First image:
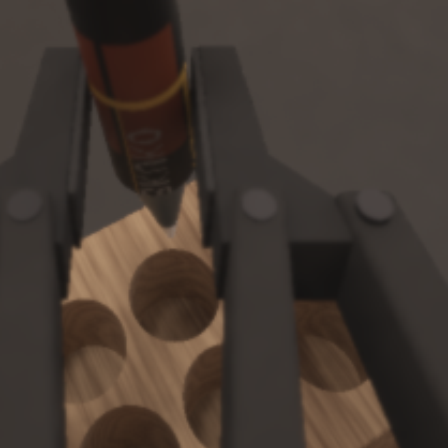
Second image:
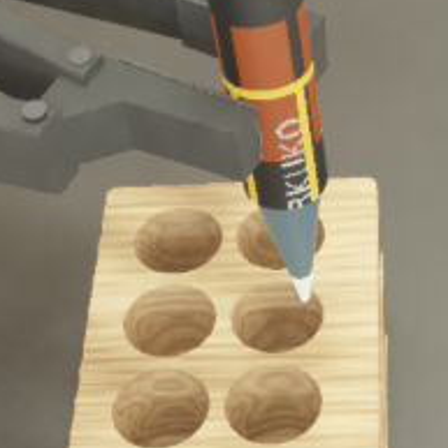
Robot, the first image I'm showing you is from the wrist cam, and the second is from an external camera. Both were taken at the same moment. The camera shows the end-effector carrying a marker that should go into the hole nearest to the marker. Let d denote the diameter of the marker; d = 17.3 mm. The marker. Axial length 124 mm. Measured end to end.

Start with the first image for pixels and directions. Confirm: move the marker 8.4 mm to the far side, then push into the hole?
Not yet. That move goes the wrong way. Swing the marker's rear end 3.7 deg right and 3.7 deg to the far side, pivoting on its bottom. Shift the marker 8.4 mm to the near side. Then guide it straight in.
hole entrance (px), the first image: x=174, y=293
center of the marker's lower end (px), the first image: x=170, y=234
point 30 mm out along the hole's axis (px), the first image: x=169, y=223
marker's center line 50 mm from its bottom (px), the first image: x=144, y=108
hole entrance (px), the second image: x=277, y=315
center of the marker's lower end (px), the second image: x=305, y=298
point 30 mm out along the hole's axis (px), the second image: x=262, y=227
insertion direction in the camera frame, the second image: [0.04, 0.64, 0.77]
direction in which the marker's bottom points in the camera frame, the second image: [0.07, 0.70, 0.71]
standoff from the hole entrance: 10.7 mm
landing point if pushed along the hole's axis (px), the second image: x=309, y=328
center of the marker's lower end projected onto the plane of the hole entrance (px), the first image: x=172, y=258
